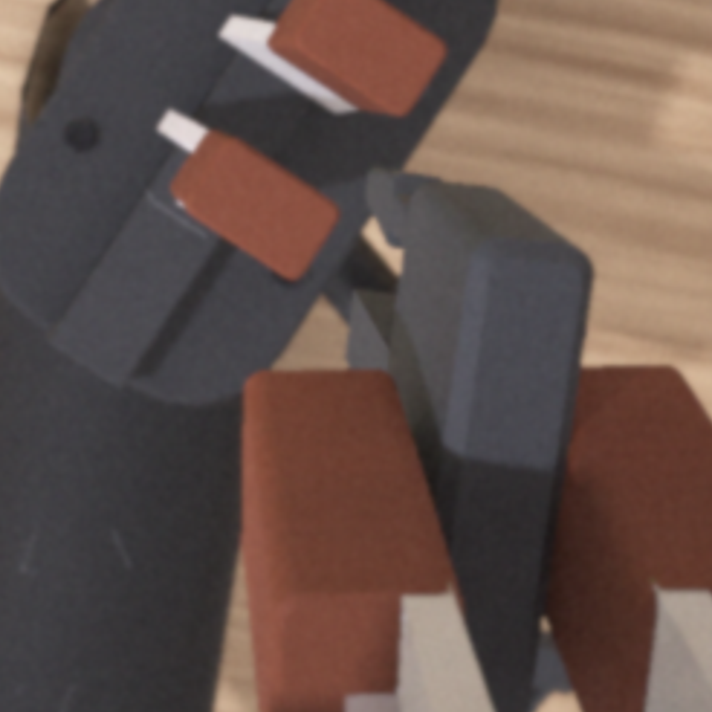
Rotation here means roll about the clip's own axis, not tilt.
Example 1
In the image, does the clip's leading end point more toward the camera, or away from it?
Away
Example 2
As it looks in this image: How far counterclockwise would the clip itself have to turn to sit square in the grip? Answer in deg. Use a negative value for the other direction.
7
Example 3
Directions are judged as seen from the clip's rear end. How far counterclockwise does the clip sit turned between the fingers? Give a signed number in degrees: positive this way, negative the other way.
-7
